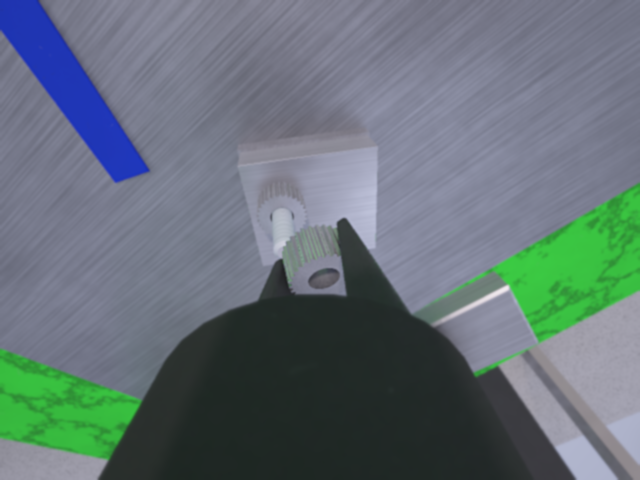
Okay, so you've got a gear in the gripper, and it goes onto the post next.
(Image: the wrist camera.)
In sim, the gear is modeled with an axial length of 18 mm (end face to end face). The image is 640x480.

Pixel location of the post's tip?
(285, 252)
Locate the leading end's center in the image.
(314, 248)
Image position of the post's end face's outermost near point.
(284, 246)
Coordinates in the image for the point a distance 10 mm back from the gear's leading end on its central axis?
(319, 264)
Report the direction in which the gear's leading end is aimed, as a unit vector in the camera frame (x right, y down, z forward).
[-0.24, -0.69, 0.68]
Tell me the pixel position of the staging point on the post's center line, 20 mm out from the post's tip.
(287, 278)
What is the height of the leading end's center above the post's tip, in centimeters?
1.29 cm
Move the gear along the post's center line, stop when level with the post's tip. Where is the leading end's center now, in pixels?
(310, 233)
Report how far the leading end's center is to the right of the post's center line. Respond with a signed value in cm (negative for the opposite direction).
1.43
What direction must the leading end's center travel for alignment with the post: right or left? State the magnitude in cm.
left, 1.43 cm
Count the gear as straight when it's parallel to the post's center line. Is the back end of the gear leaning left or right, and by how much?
Right, 5.2°
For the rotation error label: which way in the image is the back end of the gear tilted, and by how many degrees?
Right, 5.2°
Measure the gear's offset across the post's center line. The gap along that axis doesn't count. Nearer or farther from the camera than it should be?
nearer
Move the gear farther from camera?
Yes
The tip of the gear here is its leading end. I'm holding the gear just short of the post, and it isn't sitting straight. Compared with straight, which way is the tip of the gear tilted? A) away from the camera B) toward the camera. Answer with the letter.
B
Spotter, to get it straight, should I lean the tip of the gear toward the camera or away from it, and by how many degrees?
Away from the camera, 11.0°
